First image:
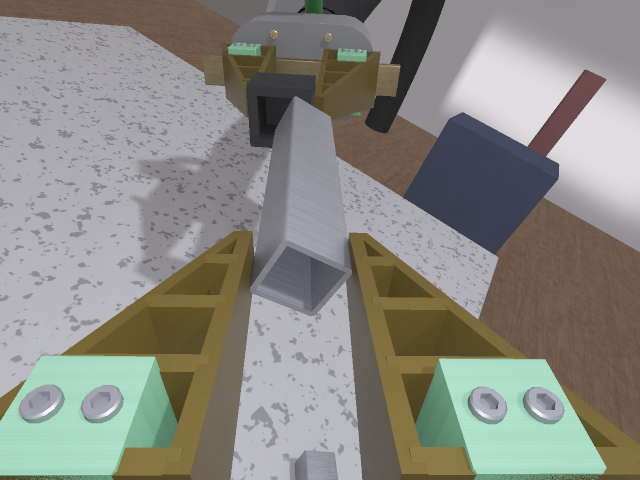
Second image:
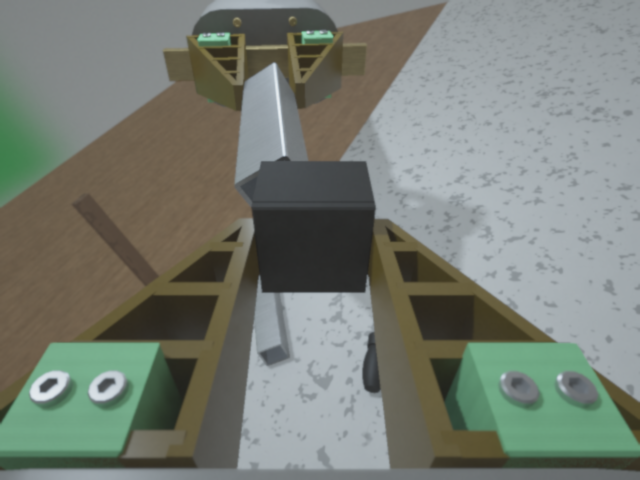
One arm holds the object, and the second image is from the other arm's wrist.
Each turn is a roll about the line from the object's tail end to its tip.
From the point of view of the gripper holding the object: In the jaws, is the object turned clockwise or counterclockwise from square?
Clockwise
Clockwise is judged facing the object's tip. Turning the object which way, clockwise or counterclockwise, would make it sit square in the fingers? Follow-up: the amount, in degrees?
Clockwise, 29°
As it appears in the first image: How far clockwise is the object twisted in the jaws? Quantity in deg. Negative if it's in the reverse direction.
29
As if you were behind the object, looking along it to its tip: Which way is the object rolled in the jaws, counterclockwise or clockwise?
Clockwise
